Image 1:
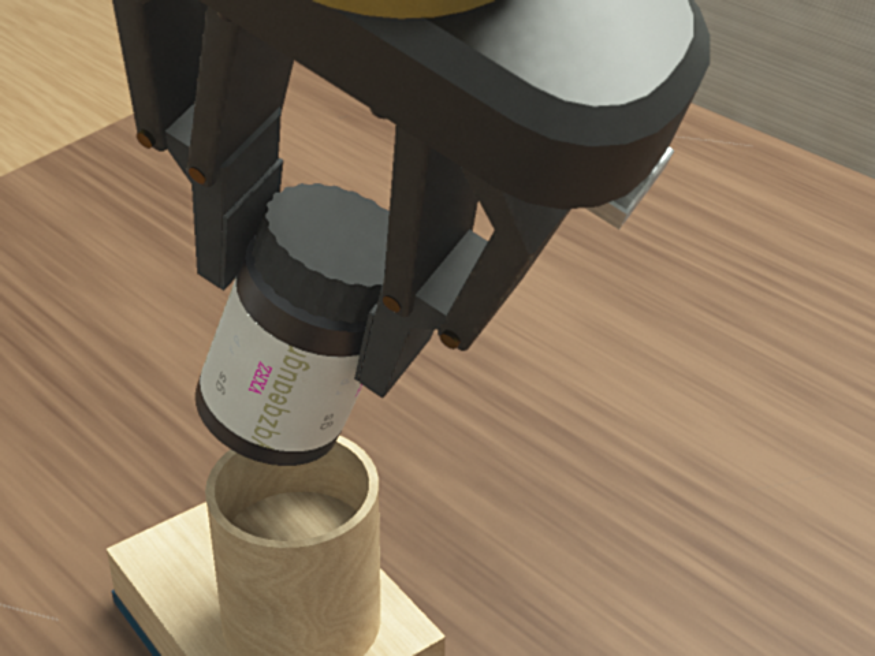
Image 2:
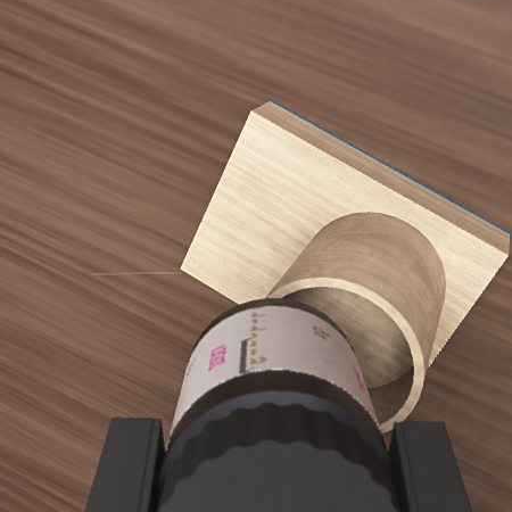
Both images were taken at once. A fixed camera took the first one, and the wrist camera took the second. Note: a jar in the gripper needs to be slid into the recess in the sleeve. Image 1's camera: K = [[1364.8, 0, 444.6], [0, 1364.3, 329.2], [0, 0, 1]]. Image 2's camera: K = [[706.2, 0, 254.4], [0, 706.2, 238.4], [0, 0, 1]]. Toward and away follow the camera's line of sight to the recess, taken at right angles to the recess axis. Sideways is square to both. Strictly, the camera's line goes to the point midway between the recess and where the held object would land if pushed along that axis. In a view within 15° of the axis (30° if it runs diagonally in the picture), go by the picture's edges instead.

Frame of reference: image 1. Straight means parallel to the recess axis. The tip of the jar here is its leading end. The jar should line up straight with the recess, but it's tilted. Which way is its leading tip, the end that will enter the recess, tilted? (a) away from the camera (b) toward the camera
a
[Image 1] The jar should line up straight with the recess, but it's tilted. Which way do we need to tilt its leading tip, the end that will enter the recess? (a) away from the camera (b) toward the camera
b
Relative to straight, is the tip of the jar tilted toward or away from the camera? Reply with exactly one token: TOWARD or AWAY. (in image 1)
AWAY
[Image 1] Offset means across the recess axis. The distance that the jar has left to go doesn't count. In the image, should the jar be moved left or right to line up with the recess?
Right
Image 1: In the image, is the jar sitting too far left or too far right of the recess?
Left
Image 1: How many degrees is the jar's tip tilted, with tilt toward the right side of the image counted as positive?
-20°
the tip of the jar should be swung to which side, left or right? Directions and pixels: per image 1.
right
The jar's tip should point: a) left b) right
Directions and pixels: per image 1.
b
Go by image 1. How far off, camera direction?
9.3 mm too far from the camera.
